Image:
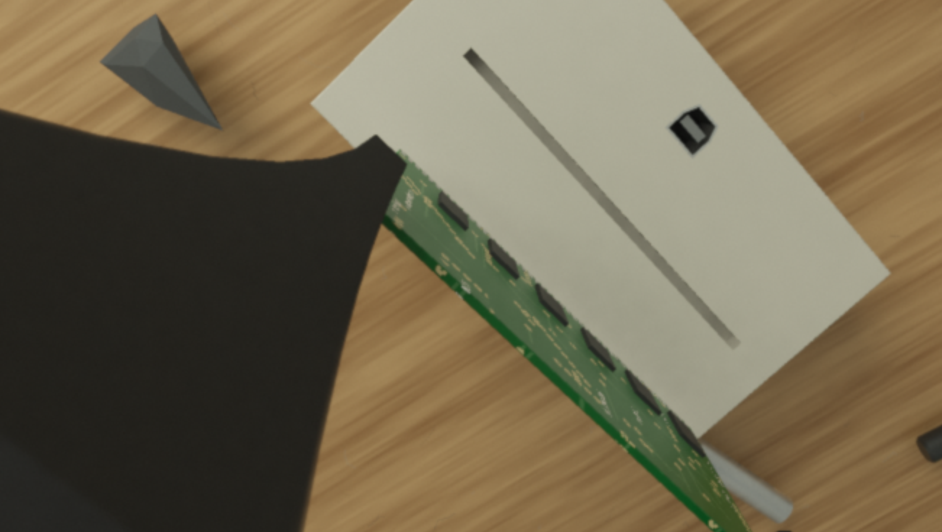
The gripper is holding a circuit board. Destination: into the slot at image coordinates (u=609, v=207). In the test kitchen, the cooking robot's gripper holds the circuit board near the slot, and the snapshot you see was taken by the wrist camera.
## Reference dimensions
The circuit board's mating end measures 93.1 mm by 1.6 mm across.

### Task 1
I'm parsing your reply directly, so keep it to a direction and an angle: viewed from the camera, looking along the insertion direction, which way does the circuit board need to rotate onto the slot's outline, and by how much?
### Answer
clockwise 2°
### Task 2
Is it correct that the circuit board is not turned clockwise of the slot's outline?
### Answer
Yes
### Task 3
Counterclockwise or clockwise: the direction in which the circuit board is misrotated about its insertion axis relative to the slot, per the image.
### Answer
counterclockwise
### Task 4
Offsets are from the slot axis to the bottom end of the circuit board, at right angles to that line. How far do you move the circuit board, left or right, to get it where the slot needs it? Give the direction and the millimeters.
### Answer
14.3 mm right
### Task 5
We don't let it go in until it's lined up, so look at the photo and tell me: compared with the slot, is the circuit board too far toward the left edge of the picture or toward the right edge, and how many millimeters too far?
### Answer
Toward the left edge, 14.3 mm
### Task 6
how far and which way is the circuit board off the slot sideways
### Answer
14.3 mm left
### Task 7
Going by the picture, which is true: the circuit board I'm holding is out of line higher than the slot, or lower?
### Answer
lower
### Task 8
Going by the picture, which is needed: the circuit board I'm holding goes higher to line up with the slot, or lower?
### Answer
higher
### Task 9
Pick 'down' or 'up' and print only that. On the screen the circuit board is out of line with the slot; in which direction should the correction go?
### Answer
up
